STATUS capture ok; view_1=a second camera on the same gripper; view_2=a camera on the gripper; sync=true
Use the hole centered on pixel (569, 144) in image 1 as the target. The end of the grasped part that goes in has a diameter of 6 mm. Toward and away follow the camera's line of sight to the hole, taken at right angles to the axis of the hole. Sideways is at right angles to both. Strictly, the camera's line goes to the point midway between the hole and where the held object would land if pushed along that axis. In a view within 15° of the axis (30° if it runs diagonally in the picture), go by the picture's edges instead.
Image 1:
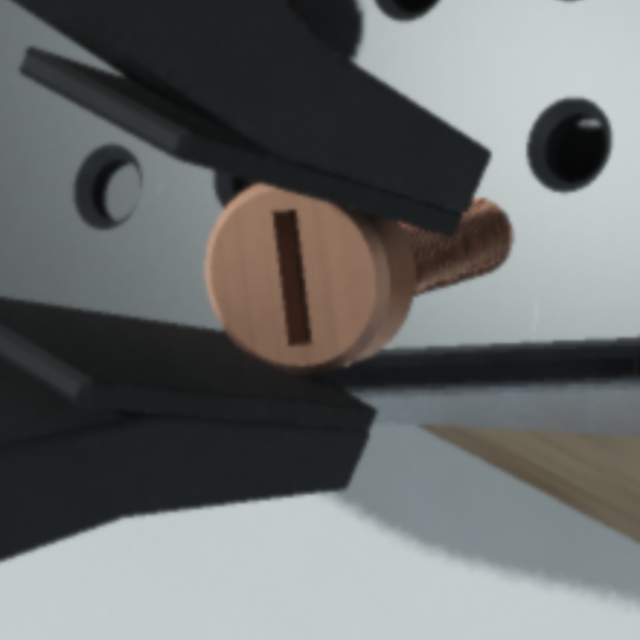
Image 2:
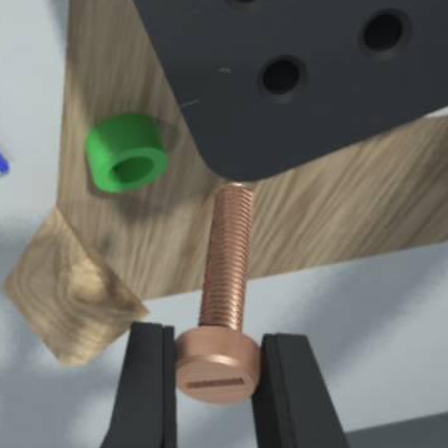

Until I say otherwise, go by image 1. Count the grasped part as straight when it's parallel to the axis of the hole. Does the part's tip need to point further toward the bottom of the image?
Yes

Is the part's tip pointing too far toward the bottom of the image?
No

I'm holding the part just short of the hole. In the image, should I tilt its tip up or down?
Down

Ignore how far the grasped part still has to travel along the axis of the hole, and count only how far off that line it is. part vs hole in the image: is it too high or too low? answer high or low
low

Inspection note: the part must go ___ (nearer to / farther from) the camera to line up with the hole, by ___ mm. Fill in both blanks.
Farther from, 11 mm

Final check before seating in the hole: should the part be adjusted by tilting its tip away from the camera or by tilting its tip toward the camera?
It should be adjusted by tilting its tip 19° toward the camera.
